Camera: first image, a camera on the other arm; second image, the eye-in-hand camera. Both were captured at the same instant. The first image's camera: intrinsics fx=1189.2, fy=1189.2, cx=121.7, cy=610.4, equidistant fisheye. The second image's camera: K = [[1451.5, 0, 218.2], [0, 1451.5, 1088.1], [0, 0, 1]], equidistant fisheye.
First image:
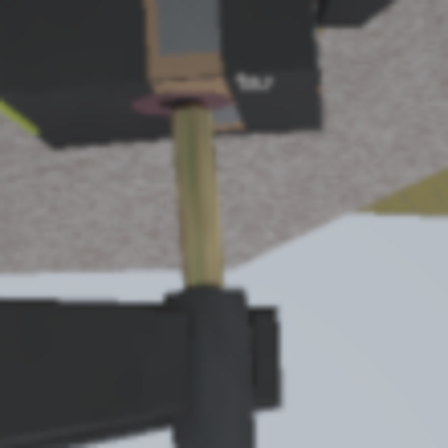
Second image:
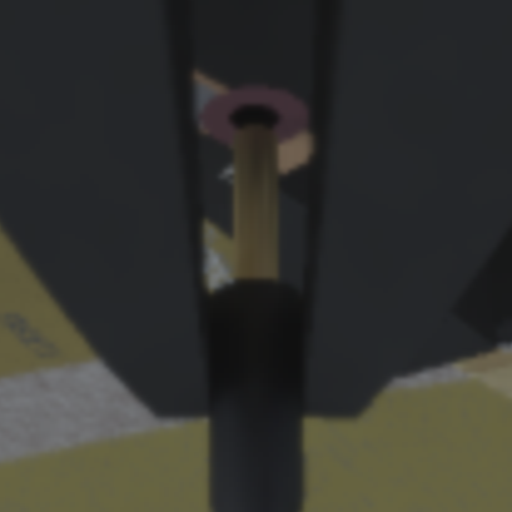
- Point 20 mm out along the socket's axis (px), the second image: (255,299)
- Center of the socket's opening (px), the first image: (181,103)
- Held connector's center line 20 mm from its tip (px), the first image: (205,312)

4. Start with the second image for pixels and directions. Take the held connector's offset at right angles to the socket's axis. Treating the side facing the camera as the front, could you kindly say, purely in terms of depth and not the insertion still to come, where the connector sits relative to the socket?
Behind it
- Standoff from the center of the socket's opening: 1 mm

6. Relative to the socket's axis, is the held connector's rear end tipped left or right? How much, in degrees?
0 degrees

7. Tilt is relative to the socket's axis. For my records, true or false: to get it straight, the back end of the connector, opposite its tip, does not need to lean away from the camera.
True
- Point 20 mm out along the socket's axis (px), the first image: (192,306)
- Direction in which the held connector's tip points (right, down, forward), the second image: [0.00, -1.00, -0.06]
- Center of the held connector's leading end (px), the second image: (255,132)
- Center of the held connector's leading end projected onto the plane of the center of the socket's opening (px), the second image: (254,126)
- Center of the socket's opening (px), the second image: (254,117)
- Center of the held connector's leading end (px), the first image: (190,108)
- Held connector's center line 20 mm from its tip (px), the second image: (255,318)
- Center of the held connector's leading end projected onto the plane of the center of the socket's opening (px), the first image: (190,100)
